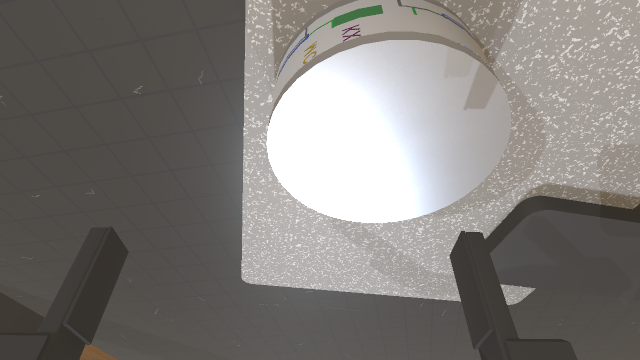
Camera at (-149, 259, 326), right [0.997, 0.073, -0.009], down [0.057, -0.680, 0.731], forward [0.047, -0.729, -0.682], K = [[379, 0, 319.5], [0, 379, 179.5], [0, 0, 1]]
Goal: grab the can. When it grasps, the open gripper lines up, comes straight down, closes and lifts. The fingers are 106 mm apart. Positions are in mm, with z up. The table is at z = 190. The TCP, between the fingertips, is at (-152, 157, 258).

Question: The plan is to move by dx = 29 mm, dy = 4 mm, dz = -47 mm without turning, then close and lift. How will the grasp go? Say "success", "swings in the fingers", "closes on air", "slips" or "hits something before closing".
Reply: success

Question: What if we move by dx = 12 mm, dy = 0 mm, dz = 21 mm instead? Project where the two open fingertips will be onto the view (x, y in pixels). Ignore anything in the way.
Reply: (136, 303) and (512, 307)

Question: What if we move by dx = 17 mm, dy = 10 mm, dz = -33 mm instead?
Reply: (194, 148) and (488, 152)

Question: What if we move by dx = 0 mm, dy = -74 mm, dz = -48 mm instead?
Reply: (195, 242) and (389, 244)

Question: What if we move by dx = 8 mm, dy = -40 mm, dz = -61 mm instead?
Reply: (206, 183) and (416, 186)
